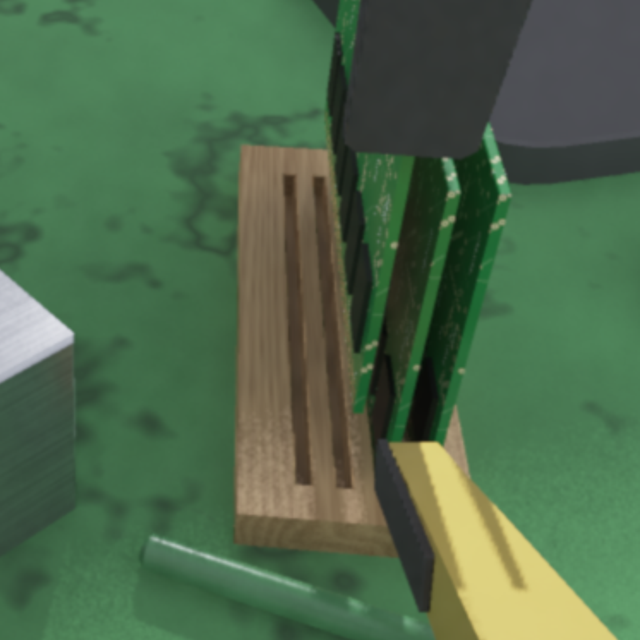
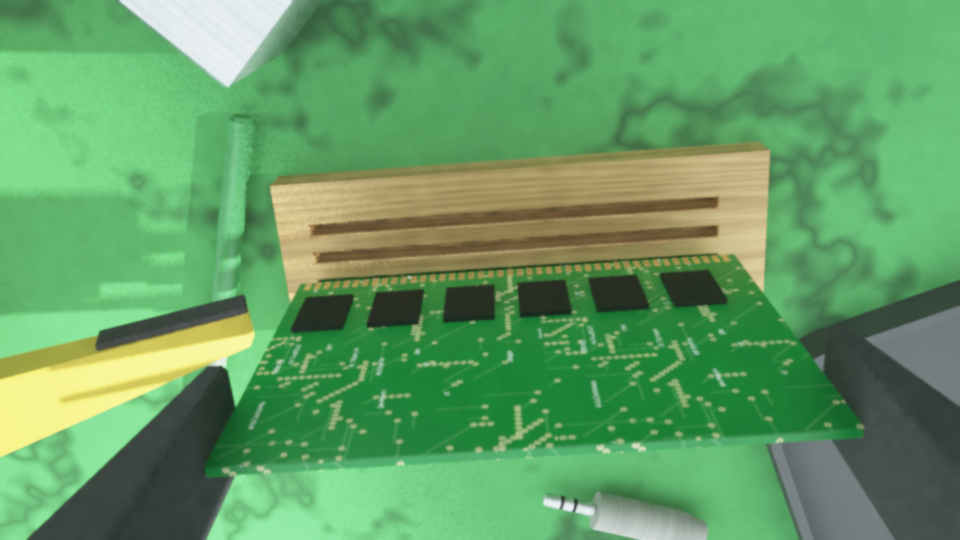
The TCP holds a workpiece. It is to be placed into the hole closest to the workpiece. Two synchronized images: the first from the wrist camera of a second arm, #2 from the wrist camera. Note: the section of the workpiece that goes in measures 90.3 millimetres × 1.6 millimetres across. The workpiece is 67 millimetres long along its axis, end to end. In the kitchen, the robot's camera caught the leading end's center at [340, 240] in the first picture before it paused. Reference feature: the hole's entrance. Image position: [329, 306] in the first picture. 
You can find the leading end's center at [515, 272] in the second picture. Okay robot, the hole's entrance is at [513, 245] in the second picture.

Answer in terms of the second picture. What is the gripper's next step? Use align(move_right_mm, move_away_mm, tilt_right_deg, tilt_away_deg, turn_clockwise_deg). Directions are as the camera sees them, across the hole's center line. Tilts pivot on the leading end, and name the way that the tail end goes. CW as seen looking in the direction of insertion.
align(0.0, 0.1, 0, 0, 0)
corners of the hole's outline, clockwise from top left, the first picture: [313, 178], [325, 178], [352, 482], [336, 480]
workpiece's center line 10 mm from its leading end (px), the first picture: [347, 197]
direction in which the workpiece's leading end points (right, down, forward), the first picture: [0.00, 0.80, 0.61]
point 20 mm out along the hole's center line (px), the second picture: [515, 278]
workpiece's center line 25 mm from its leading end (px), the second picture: [519, 323]
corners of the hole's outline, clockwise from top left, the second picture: [319, 252], [711, 226], [711, 237], [320, 263]
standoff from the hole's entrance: 16.6 mm
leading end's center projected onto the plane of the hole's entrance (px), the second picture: [513, 244]
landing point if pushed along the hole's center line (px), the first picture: [329, 306]
